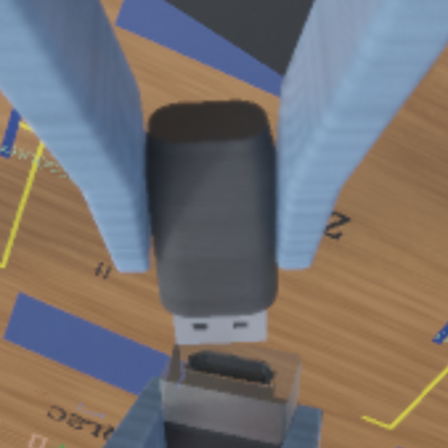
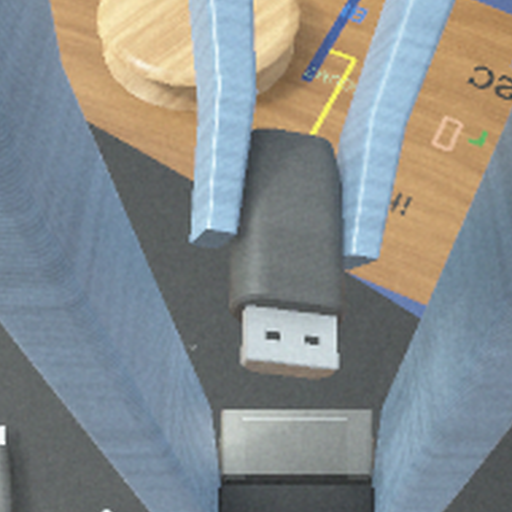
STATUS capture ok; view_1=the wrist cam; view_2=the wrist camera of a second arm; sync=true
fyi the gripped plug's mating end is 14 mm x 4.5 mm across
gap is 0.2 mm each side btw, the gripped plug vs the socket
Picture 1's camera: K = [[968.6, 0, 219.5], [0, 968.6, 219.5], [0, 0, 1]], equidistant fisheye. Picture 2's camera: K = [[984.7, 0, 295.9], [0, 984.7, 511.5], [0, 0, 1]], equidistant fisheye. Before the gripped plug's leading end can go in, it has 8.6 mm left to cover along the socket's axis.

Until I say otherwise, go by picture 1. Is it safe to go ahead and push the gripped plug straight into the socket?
Not yet. Tilt the gripped plug's tail end 5° away from the camera, pivoting on its leading end. Twist it 17° clockwise, as seen from its tail end. Move the gripped plug 1.5 mm right and 1.0 mm away from the camera. Then push it straight in.
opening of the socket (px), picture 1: (231, 367)
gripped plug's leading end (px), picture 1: (221, 333)
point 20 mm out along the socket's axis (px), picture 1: (230, 273)
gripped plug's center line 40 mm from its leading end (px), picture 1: (207, 126)
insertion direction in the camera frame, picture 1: [0.01, 0.80, 0.60]
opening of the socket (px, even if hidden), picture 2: (296, 426)
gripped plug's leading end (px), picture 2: (288, 370)
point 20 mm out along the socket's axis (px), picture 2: (296, 310)
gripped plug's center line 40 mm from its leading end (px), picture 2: (287, 151)
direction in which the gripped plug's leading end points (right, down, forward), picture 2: [0.01, 0.96, -0.26]
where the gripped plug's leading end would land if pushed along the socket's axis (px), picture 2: (288, 422)
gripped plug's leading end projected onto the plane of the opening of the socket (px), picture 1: (221, 371)
